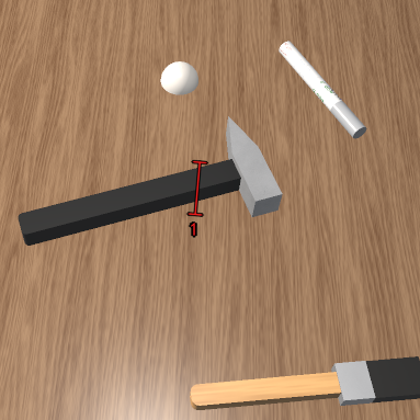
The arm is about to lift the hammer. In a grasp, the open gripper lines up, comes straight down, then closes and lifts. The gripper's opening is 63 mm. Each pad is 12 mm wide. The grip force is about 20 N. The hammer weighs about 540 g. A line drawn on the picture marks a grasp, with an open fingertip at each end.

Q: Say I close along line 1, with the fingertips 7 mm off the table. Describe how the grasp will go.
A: It swings in the fingers, since they grip too far from its center of mass.
